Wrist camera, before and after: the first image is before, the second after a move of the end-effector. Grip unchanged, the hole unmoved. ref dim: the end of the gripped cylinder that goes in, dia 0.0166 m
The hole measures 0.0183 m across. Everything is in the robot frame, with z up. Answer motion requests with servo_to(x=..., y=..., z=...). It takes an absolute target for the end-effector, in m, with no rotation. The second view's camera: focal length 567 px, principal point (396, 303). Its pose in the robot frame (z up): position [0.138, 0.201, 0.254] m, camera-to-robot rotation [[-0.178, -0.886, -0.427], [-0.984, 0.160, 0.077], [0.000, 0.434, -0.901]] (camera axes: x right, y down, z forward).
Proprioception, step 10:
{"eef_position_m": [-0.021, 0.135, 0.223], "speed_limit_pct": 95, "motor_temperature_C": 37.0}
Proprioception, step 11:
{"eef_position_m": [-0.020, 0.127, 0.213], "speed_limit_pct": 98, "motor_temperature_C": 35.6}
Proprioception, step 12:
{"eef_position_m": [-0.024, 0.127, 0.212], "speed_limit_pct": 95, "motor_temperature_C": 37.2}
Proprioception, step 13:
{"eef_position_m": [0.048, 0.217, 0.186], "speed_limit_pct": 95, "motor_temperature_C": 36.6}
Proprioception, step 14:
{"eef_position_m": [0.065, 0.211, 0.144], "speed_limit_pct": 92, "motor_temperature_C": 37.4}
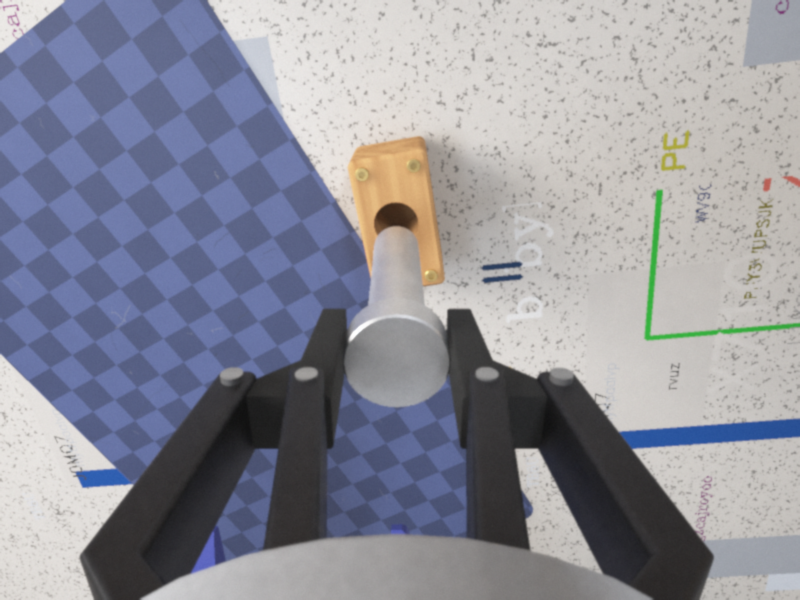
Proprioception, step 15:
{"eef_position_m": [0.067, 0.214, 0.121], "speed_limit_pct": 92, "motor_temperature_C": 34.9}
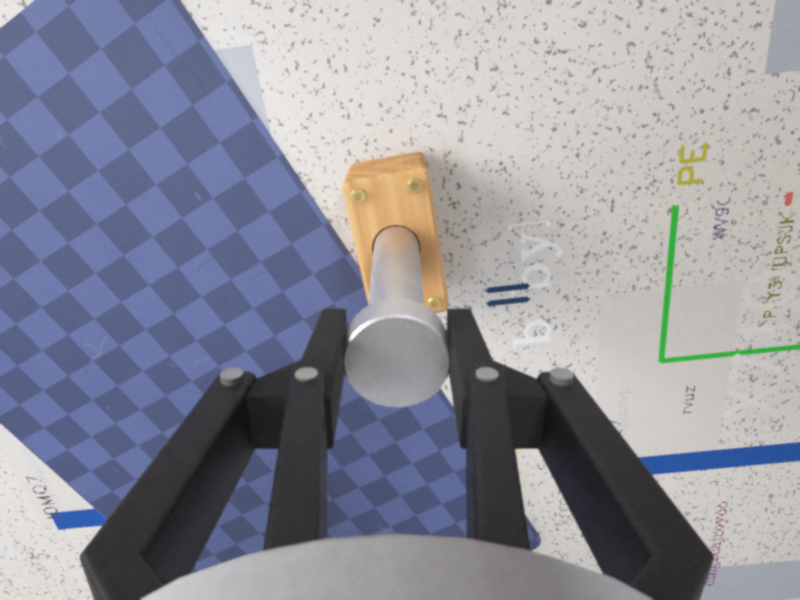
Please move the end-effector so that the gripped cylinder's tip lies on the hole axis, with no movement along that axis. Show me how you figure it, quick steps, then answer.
Now at [0.067, 0.214, 0.121]
Move by [-0.001, 0.000, 0.000]
x: 0.067 - 0.001 = 0.066
y: 0.214 + 0.000 = 0.214
z: 0.121 + 0.000 = 0.121
Final answer: servo_to(x=0.066, y=0.214, z=0.121)
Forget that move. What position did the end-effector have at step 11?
[-0.020, 0.127, 0.213]
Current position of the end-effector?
[0.067, 0.214, 0.121]
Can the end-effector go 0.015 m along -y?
servo_to(x=0.067, y=0.199, z=0.121)
